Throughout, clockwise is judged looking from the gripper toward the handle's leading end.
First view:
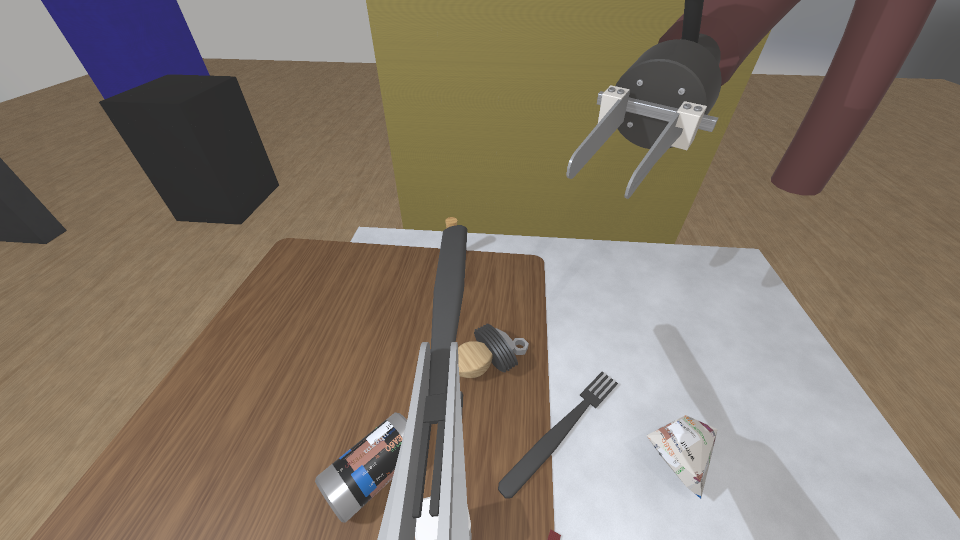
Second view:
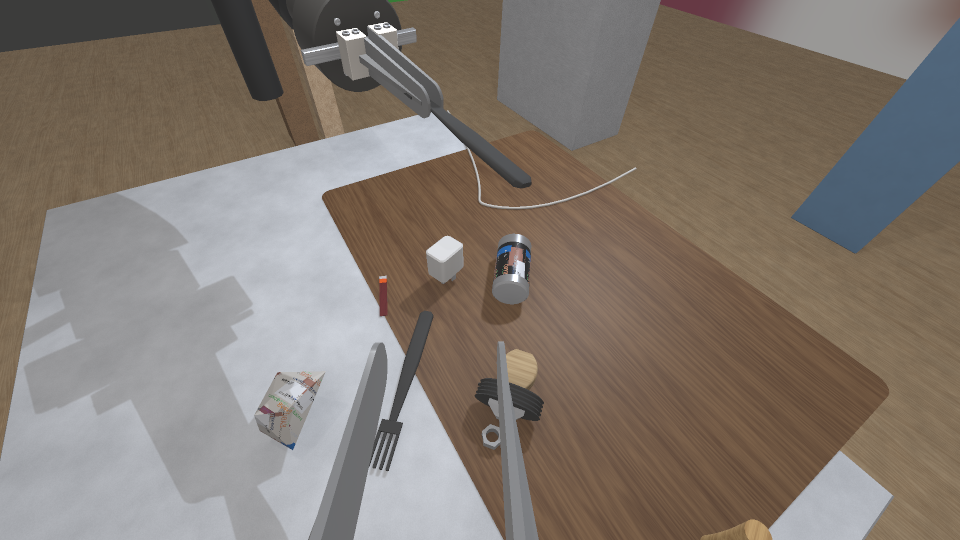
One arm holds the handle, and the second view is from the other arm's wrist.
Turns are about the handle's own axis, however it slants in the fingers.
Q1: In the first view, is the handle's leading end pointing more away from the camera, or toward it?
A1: Away
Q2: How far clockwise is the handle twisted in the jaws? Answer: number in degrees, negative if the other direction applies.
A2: -12.3
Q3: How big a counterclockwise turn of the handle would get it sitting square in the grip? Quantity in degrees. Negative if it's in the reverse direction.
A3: -12.3
